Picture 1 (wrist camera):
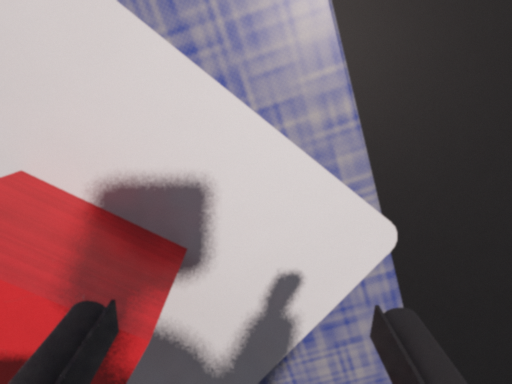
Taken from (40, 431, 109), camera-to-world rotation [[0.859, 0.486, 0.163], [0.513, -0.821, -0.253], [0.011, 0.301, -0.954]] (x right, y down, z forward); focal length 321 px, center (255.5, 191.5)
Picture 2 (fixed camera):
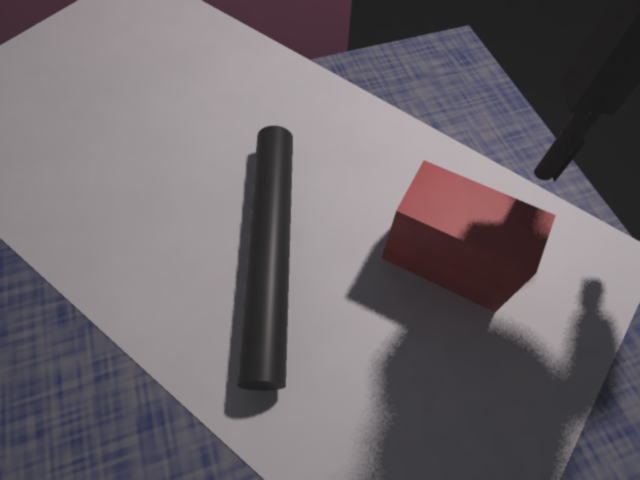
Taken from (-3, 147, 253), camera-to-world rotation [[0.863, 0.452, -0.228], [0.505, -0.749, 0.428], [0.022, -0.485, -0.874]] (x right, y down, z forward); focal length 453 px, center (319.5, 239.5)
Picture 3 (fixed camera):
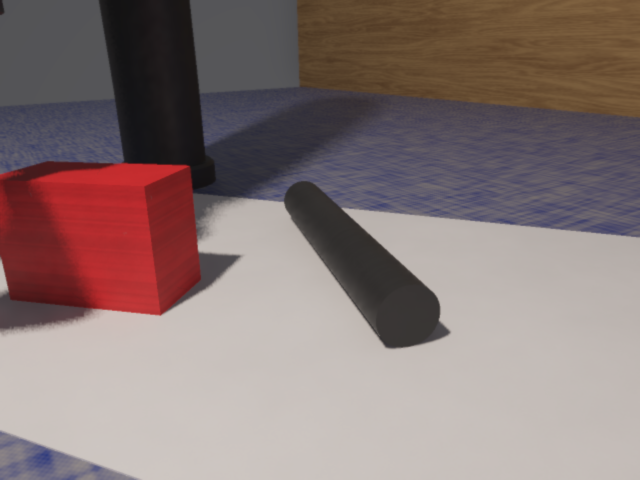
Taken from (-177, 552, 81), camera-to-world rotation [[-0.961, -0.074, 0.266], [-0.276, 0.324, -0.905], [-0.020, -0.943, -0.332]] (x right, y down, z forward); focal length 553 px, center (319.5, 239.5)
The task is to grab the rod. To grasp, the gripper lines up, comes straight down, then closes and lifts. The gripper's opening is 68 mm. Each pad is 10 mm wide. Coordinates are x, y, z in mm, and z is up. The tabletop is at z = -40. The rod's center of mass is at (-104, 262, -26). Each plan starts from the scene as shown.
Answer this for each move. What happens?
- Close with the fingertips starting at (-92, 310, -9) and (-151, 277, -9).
The fingers miss it, and close on air.
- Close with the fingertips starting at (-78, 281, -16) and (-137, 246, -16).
It slips out of the fingers as they lift.
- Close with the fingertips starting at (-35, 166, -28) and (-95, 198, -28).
It slips out as the fingers close.
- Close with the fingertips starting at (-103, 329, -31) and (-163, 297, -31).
It's held firmly, and lifts cleanly.
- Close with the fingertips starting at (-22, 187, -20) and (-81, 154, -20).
The fingers miss it, and close on air.
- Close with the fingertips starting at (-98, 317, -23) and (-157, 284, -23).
It's held firmly, and lifts cleanly.
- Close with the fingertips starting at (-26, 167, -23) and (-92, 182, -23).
A finger catches its edge, and pushes it aside.
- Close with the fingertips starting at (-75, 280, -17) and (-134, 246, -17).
It slips out of the fingers as they lift.
